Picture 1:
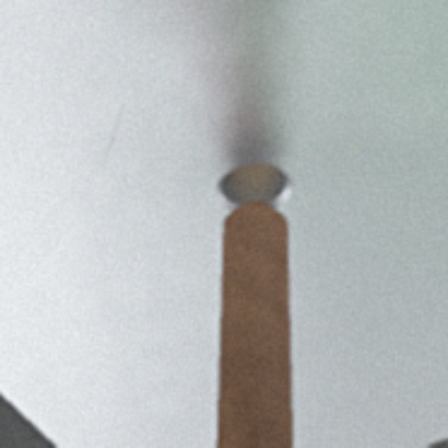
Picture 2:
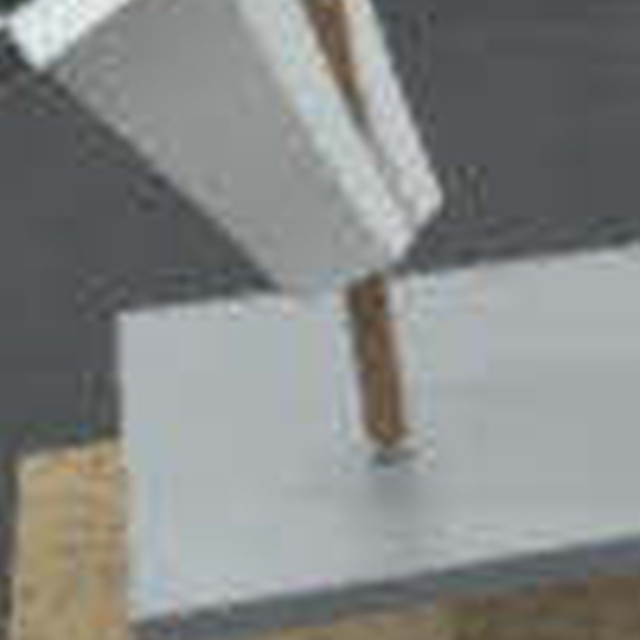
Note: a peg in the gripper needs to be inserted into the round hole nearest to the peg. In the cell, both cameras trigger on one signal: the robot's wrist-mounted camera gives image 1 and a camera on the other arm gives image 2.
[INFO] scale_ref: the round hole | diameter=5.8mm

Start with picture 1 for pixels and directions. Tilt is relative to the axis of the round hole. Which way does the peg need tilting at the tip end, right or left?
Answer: Left
